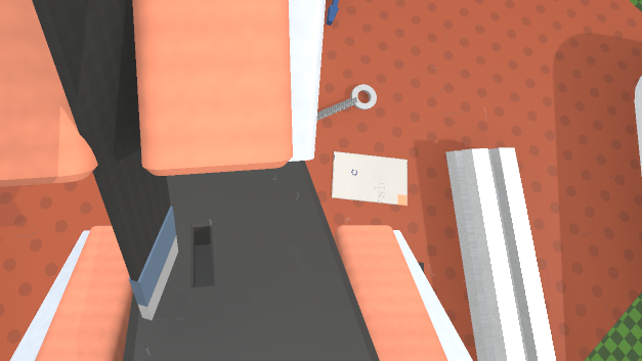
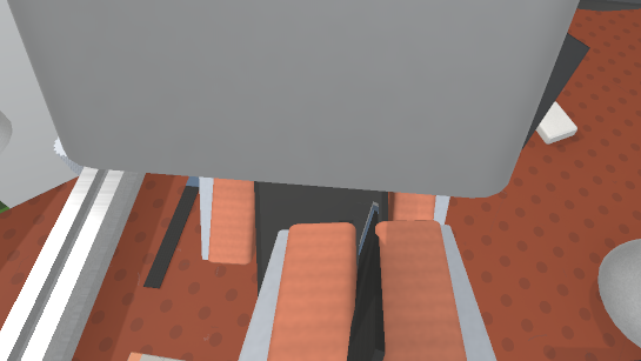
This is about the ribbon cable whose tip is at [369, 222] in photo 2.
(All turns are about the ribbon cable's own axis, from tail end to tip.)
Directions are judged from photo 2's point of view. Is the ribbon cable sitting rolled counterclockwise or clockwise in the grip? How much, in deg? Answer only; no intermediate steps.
20° clockwise
